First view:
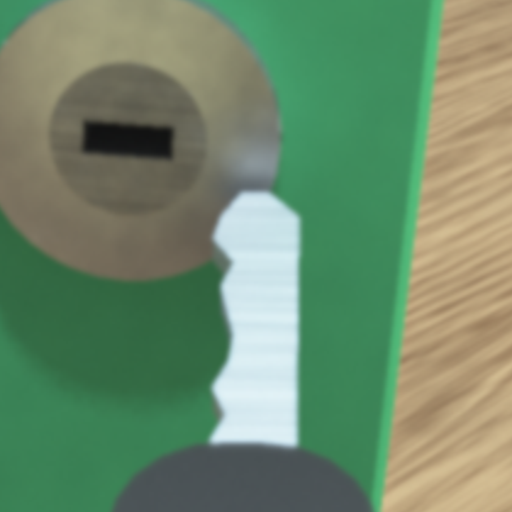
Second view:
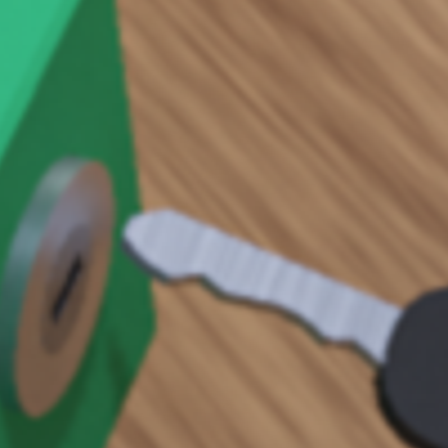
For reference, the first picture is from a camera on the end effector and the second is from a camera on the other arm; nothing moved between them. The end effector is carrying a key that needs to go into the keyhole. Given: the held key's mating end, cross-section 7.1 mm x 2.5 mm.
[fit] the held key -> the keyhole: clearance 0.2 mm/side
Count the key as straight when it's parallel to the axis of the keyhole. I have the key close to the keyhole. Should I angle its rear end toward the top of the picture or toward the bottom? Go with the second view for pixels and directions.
Top
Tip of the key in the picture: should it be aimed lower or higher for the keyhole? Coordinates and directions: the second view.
lower
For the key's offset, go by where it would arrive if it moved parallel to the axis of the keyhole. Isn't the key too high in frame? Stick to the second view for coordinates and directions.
Yes
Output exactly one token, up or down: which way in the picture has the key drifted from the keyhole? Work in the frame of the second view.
up
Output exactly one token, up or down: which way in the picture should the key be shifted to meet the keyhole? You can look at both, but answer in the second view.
down
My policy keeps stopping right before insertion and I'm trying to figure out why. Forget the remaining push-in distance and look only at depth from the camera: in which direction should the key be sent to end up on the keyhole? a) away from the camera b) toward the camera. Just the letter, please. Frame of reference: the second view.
b
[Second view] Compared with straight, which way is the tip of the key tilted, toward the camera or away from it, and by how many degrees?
Toward the camera, 16.8°
